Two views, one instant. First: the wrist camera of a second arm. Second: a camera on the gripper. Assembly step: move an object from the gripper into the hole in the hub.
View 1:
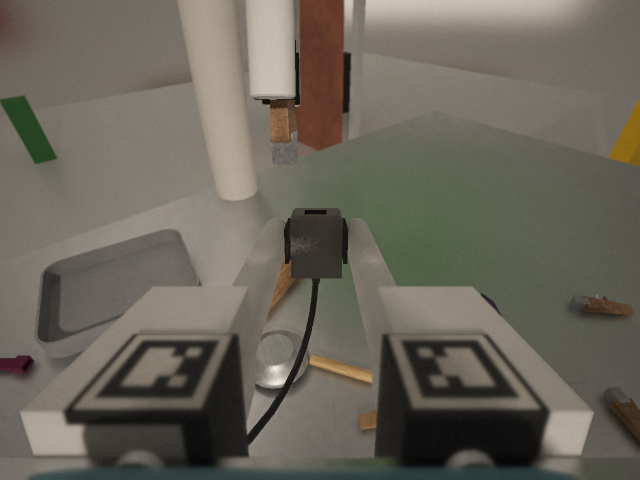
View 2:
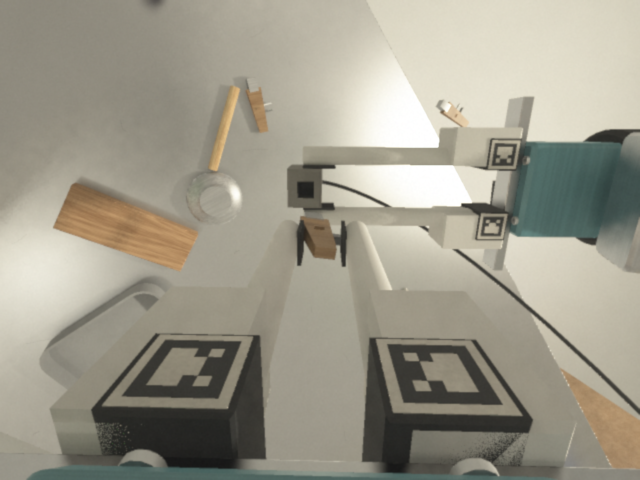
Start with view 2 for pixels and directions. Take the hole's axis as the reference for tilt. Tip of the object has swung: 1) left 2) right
1
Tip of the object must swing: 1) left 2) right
2
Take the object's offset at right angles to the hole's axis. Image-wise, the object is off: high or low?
Low
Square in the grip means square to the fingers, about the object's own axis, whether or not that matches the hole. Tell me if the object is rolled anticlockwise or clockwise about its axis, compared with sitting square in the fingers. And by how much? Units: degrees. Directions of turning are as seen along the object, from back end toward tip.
clockwise, 9°
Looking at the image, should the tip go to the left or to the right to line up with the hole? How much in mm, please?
left, 4 mm
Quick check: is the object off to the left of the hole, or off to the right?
It's off to the right.
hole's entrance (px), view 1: (315, 211)
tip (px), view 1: (285, 162)
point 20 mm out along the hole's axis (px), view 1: (315, 165)
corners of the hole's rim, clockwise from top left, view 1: (305, 209), (326, 209), (326, 214), (304, 214)
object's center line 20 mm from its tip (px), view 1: (283, 110)
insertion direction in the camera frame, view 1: [0.00, 0.96, 0.28]
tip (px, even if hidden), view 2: (311, 220)
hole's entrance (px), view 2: (305, 189)
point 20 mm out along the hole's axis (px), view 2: (303, 196)
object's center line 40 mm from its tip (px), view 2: (321, 245)
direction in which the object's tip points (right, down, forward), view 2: [-0.13, -0.30, 0.94]
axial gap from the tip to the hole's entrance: 22 mm
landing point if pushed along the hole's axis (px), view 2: (313, 211)
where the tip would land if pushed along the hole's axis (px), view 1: (287, 214)
